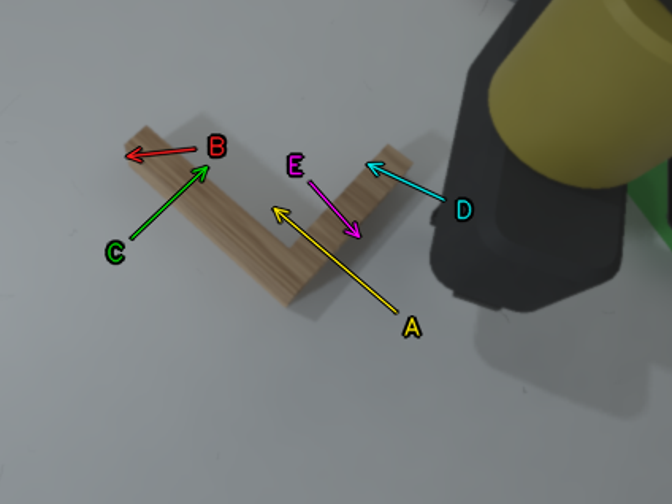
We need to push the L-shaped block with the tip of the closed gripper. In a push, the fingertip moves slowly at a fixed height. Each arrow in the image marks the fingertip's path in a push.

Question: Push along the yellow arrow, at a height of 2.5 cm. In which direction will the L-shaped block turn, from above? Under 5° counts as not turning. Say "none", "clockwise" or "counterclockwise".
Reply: none
